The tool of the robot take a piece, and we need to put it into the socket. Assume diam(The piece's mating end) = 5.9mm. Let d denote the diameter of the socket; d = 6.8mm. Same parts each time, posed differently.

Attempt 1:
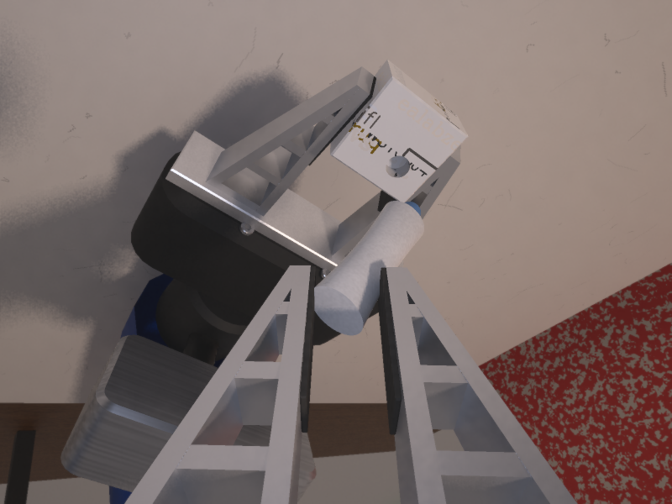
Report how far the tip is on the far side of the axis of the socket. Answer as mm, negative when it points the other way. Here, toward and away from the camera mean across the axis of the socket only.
+7.4

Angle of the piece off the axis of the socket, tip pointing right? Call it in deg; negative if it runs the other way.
+23

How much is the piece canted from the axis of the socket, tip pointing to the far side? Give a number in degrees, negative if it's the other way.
+12
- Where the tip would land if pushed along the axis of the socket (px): (405, 188)

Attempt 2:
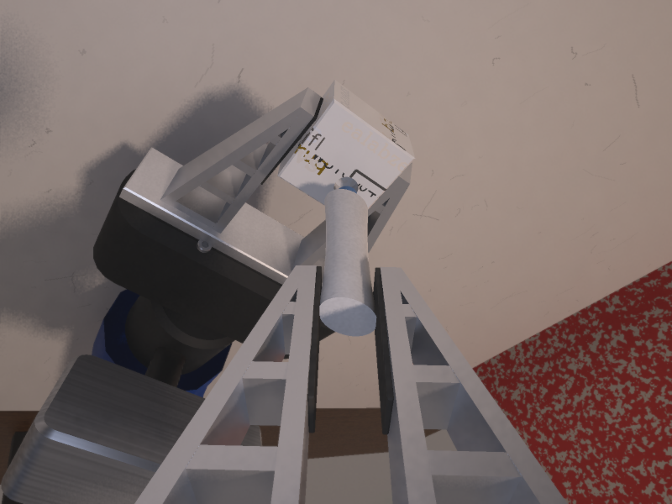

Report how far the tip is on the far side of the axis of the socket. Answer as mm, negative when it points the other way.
0.0

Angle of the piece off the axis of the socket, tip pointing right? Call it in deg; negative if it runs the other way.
0

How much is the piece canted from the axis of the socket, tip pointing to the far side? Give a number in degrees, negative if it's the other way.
0
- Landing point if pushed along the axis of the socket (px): (346, 187)

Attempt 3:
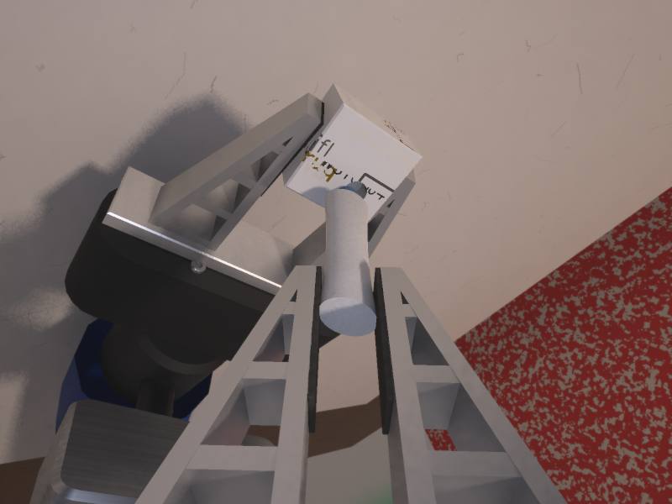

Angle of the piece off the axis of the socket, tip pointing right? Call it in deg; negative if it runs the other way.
+9
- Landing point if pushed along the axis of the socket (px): (345, 194)

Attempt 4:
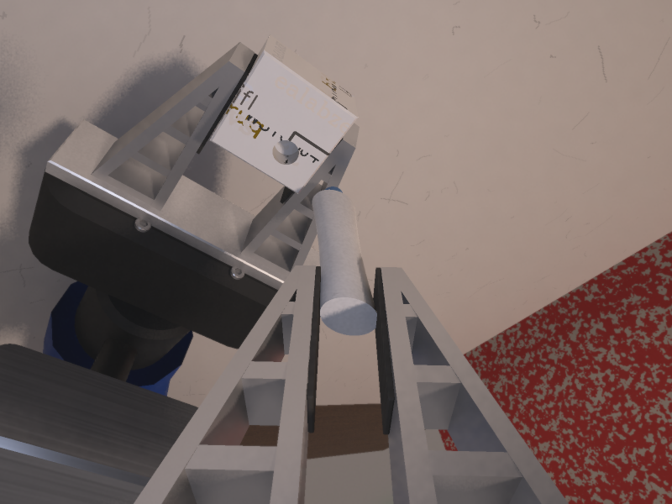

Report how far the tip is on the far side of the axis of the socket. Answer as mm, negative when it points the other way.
+11.6

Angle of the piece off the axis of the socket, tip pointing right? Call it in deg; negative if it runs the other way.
-3

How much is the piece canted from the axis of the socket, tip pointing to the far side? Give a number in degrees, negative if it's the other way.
0
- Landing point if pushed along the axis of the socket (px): (332, 194)

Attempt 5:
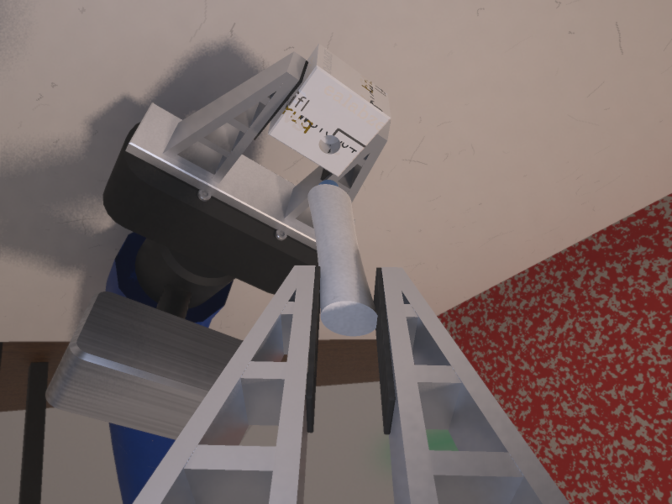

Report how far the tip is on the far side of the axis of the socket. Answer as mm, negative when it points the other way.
-2.2

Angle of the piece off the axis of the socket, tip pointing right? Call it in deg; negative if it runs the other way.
-7

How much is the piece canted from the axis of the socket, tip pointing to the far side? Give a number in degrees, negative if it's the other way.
+5
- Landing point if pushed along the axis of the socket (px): (329, 138)

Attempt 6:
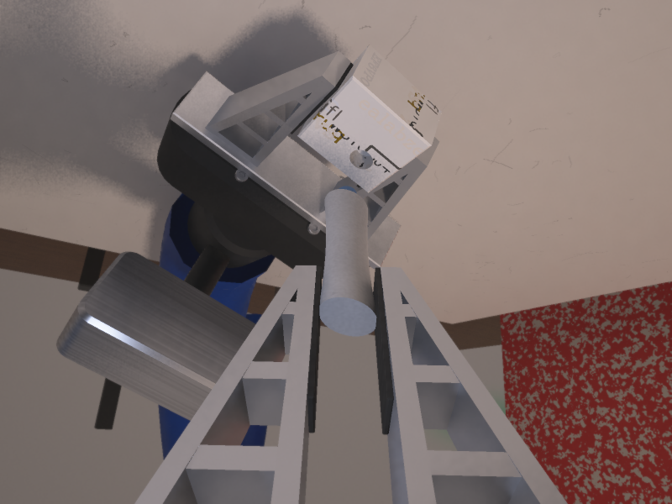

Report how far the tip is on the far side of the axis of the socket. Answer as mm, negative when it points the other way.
+3.5

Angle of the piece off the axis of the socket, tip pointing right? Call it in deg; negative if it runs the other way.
-12

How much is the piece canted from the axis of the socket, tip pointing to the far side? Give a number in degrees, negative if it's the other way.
+19
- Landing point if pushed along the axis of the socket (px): (357, 168)

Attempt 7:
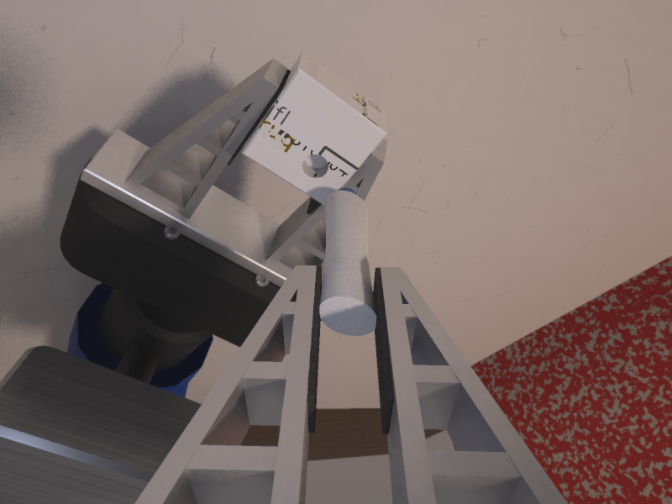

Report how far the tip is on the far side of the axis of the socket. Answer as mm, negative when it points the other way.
+8.6

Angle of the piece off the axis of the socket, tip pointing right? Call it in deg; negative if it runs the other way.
0

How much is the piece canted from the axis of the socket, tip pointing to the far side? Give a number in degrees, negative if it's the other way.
+1
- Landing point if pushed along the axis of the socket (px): (346, 196)

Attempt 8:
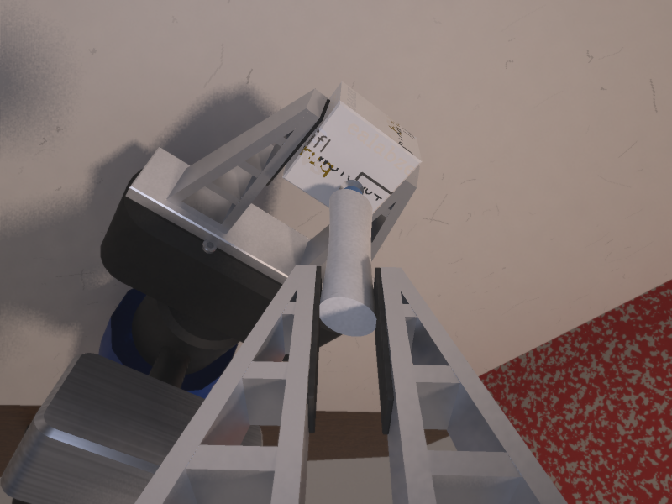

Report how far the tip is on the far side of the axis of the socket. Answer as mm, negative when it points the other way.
+0.2

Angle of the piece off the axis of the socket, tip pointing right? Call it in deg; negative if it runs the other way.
0

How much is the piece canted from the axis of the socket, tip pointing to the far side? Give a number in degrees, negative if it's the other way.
0
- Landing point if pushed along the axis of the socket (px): (351, 191)
